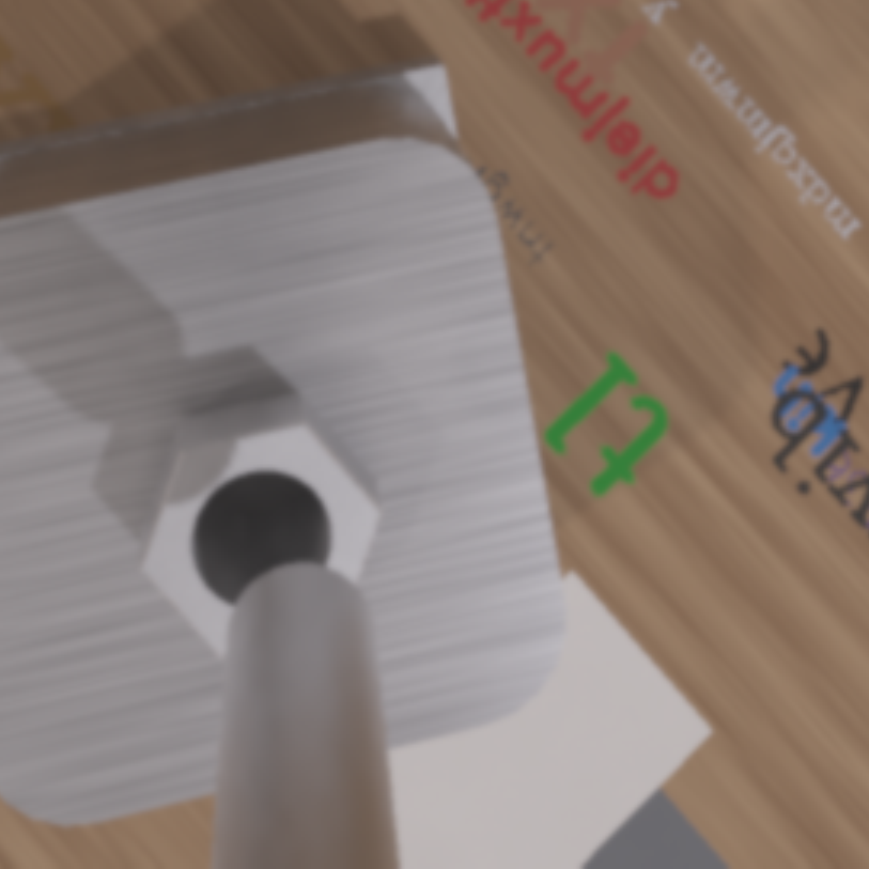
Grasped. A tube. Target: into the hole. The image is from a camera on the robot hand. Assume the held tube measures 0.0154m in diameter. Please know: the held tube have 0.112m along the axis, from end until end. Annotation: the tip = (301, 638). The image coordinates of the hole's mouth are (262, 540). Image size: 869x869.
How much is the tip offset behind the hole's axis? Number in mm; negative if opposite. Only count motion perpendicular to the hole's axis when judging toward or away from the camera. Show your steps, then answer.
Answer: Tip at (301, 638), hole at (262, 540)
Gap along the axis ≈ 18.4 mm
Pushed straight in, it lands at (291, 552)
Its miss has a component of 16.7 px away from the viewer
Scale that way ≈ 8.8 px/mm
Offset = 16.7 / 8.8 = 1.9 mm
=> 1.9
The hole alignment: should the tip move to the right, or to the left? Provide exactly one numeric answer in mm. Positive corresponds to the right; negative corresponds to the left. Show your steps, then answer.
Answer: Tip at (301, 638), hole at (262, 540)
Gap along the axis ≈ 18.4 mm
Pushed straight in, it lands at (291, 552)
Its miss has a component of 27.9 px to the right
Scale that way ≈ 8.92 px/mm
Offset = 27.9 / 8.92 = 3.1 mm
=> -3.1
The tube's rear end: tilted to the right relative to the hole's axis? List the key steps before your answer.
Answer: Tip at (301, 638)
30 mm back along its center line: (304, 814)
If it were straight, that would be at (322, 824)
The difference has a component of 16.8 px to the left
At about 11.82 px/mm, that's 16.8 / 11.82 = 1.4 mm
Its rear end leans asin(1.4 / 30) = 3° that way, so its tip points to the right
=> no
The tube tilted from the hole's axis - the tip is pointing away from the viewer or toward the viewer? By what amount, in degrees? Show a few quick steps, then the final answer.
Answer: If it were straight, the tube would be seen about 28° from end-on
It's seen about 26° from end-on
Its rear end leans 28 - 26 = 2° toward the viewer, so its tip points away from the viewer
=> away, 2 degrees
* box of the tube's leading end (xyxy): [226, 563, 375, 714]
